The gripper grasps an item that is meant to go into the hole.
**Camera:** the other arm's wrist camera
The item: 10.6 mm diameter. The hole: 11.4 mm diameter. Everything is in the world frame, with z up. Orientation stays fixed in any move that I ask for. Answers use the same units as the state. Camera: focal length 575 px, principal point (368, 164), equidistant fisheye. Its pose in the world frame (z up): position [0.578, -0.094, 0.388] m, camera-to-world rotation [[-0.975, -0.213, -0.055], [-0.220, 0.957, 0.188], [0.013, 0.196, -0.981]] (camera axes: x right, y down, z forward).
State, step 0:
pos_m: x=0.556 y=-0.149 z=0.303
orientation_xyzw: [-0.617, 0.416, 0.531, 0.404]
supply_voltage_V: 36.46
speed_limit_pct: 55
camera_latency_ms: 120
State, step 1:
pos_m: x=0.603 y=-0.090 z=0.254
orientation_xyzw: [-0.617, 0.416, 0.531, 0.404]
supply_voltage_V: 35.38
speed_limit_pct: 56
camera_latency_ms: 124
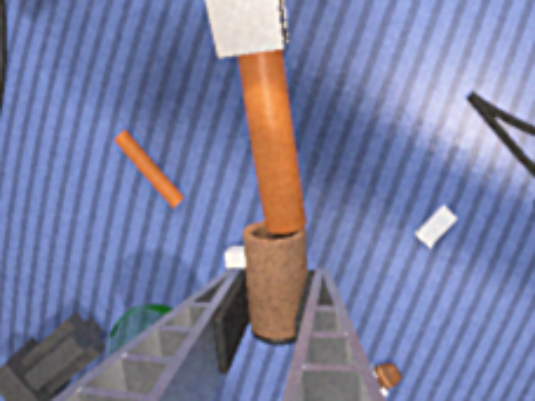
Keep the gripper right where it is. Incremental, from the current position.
x=0.000 y=0.000 z=0.000
